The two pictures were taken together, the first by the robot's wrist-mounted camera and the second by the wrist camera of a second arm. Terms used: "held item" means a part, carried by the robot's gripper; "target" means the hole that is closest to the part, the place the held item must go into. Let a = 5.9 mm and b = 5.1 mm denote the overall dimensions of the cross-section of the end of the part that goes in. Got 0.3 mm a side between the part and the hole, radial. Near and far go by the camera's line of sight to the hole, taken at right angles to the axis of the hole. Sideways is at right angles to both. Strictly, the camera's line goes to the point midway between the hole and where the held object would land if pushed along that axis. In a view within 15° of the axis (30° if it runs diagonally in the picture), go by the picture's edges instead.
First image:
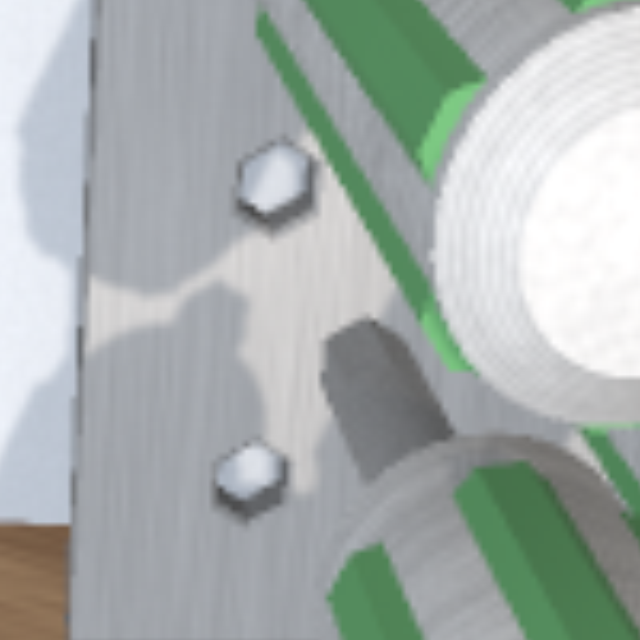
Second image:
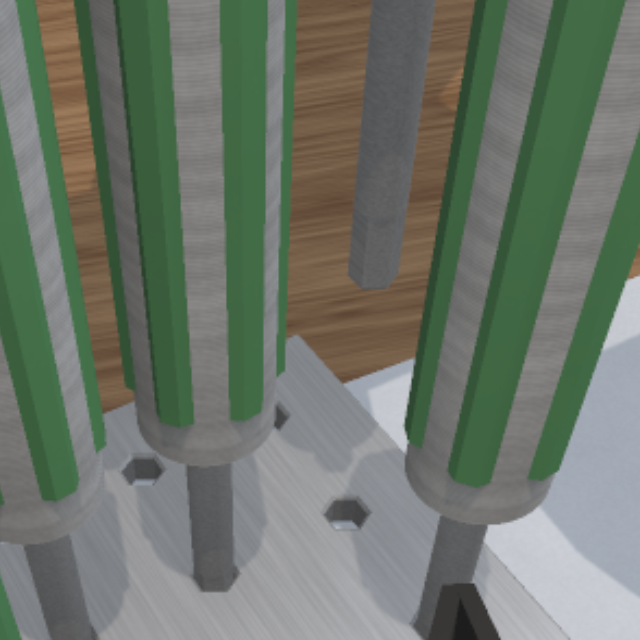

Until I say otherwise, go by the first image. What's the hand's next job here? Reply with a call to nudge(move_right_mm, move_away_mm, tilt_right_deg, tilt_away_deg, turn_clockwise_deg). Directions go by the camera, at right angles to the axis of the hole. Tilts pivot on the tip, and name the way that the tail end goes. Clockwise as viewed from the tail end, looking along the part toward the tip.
nudge(0.0, -0.1, 0, 0, 0)
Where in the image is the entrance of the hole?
[278, 188]
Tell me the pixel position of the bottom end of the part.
[361, 360]
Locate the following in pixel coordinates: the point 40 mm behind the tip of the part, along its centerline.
[476, 594]
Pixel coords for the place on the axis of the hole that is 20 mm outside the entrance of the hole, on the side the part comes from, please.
[312, 259]
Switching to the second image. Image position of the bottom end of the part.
[372, 276]
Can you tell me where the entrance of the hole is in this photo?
[345, 512]
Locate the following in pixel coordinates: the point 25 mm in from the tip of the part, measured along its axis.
[396, 68]
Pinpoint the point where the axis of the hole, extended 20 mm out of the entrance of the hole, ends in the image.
[356, 418]
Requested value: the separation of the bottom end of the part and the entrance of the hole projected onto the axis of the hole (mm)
43 mm
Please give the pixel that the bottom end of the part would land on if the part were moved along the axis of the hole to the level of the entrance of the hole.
[345, 511]
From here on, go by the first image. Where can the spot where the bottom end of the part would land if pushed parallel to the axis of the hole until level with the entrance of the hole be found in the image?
[278, 190]
